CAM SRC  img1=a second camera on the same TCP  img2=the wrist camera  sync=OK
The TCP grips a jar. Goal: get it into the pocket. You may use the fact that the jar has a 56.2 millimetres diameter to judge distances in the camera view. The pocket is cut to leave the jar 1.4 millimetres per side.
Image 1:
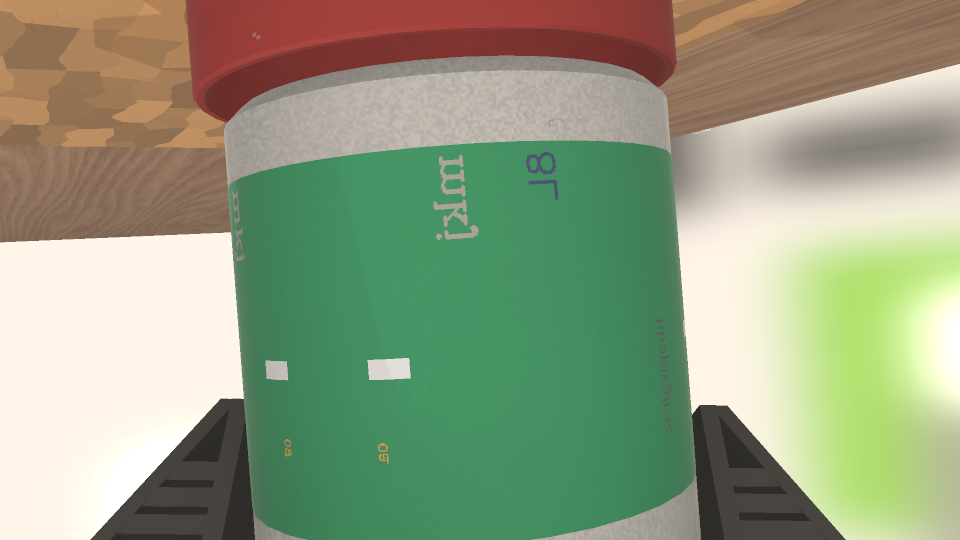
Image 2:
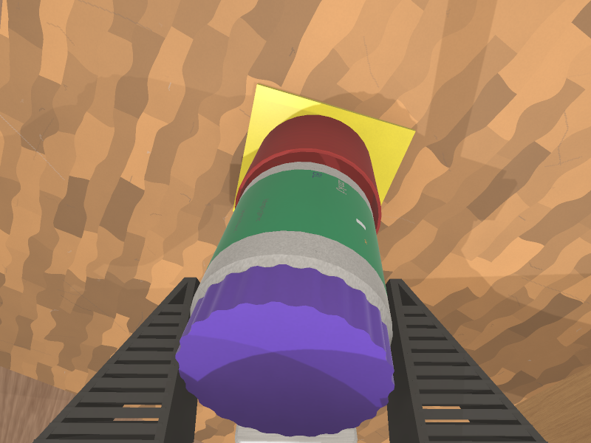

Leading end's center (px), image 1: (446, 110)
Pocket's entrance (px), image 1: (438, 98)
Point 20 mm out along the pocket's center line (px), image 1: (450, 248)
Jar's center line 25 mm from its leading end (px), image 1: (461, 300)
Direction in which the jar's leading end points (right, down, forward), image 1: [-0.08, -1.00, 0.00]
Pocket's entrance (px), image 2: (306, 218)
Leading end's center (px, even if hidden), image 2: (304, 222)
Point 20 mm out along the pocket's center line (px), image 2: (303, 246)
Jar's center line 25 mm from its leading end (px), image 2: (299, 260)
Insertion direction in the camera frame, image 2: [0.09, -0.54, 0.84]
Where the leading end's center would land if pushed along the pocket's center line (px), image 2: (304, 220)
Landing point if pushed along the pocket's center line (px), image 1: (445, 95)
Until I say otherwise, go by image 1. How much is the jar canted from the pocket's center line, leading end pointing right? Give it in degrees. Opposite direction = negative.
0
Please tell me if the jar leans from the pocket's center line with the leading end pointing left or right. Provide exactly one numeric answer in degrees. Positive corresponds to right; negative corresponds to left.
0
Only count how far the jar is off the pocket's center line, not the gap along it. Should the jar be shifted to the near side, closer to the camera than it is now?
No
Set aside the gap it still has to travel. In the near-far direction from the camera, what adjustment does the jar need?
Move it farther from the camera.
